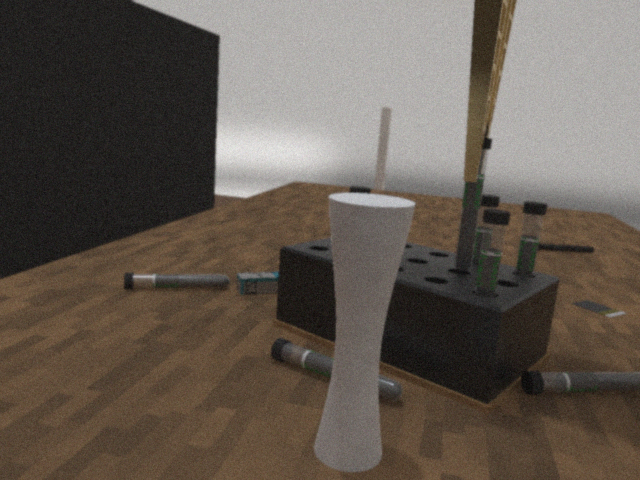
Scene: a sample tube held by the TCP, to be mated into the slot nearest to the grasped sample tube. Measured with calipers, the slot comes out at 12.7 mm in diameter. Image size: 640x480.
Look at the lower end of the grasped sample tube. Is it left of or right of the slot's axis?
right

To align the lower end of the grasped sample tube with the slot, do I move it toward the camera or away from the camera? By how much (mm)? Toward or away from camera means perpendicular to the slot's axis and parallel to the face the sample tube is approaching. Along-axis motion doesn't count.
Hard to tell from this view: somewhere between 7 mm toward and 4 mm away. I'd look again from closer, or from another side.

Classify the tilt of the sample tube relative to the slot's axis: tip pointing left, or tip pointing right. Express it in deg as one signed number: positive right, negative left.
0.0

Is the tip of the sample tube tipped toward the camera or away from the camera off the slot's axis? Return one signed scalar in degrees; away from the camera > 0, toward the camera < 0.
-0.1
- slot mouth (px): [459, 271]
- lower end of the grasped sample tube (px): [461, 272]
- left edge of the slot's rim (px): [448, 269]
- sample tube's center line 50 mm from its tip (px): [473, 185]
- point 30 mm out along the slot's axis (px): [466, 220]
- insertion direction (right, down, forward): [-0.07, 0.97, 0.22]
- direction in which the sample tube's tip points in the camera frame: [-0.07, 0.97, 0.22]
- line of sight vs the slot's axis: 75.6°
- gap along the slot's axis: 0 mm
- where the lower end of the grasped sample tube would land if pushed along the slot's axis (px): [461, 272]
